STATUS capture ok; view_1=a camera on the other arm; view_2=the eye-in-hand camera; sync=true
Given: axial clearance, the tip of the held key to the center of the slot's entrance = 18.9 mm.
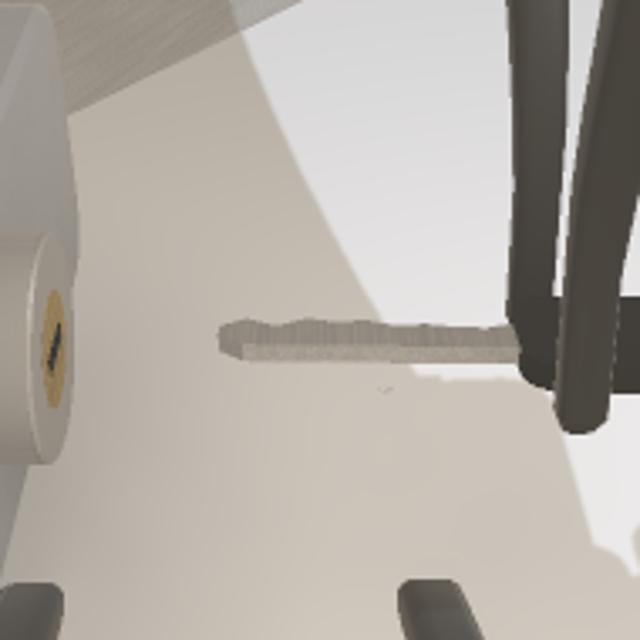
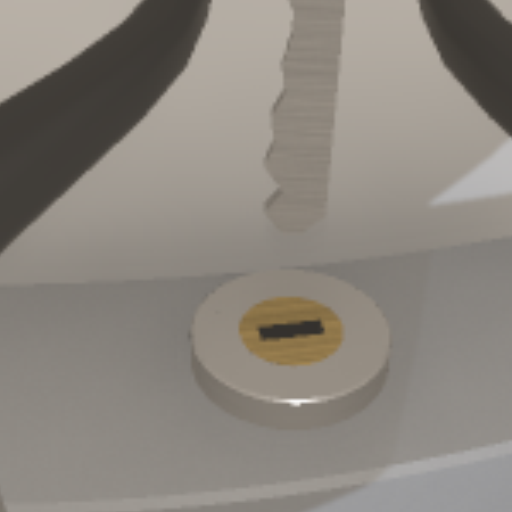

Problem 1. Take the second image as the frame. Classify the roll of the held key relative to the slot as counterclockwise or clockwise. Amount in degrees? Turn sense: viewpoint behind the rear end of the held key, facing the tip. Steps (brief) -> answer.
Across its tip, its midline runs from (281, 228) to (301, 229)
Matched to the slot, that would run from (282, 229) to (300, 227)
So it's rolled about 14° clockwise
So: 14° clockwise
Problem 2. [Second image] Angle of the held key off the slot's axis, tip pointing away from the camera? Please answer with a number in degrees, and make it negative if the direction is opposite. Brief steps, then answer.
If it were straight, the held key would be seen about 51° from end-on
It's seen about 52° from end-on
Its rear end leans 52 - 51 = 1° away from the camera, so its tip points toward the camera
So: -1
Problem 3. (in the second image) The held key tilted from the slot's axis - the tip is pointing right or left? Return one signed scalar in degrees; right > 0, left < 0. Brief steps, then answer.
Tip at (291, 228)
30 mm back along its center line: (307, 15)
If it were straight, that would be at (303, 15)
The difference has a component of 4.3 px right
At about 9.15 px/mm, that's 4.3 / 9.15 = 0.5 mm
Its rear end leans asin(0.5 / 30) = 1° that way, so its tip points left
So: -1
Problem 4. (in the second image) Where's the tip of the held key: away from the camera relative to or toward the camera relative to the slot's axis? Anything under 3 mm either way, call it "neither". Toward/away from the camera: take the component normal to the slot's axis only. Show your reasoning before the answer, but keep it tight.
The second image: tip at (291, 228), slot at (291, 330)
The first image: tip at (219, 338), slot at (54, 348)
Let g be the gap along the axis, d the offset away from the second image's camera, and s the offset to the right in the second image
s ≈ -0.7 mm
In the second image it looks 12.8 mm out along the axis: 0.72 g + 0.7 d = 12.8
In the first image it looks -1.2 mm across the axis (down is positive): 0.92 d + 0.39 s = -1.2
Solving: g = 18.8 mm, d = -1.0 mm
So: neither
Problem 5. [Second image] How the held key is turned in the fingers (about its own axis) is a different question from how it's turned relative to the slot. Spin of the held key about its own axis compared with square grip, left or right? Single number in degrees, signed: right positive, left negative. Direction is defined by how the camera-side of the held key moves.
0
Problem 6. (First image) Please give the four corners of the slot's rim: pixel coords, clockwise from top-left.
(58, 316), (61, 336), (50, 382), (47, 362)
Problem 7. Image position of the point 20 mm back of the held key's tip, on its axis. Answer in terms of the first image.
(394, 340)
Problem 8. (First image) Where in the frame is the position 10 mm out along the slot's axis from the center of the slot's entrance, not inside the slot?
(141, 349)
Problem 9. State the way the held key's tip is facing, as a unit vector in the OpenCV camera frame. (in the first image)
[-1.00, -0.01, 0.05]
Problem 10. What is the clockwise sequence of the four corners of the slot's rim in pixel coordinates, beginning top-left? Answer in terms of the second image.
(257, 326), (320, 319), (325, 333), (261, 341)
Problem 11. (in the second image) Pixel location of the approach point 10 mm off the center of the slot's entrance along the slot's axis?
(294, 276)
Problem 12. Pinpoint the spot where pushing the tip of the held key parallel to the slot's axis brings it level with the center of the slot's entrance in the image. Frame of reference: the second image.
(285, 335)
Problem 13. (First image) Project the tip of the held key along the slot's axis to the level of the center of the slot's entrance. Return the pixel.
(54, 338)
